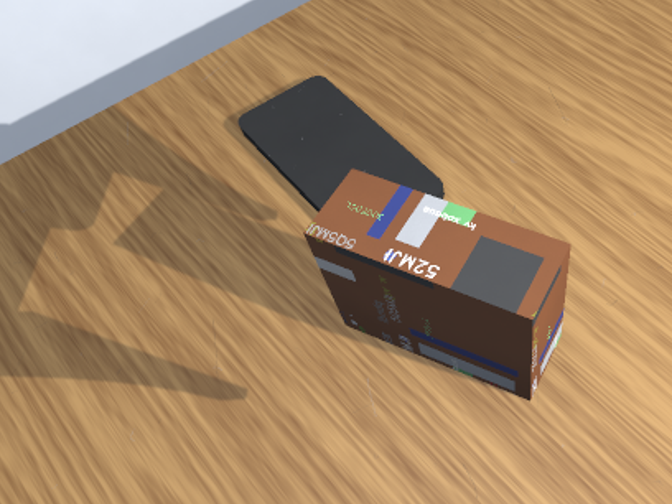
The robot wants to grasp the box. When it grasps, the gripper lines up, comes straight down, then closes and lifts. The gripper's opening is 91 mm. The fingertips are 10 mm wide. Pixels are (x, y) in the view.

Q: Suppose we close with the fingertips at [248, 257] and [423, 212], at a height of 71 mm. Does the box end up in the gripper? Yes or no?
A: No
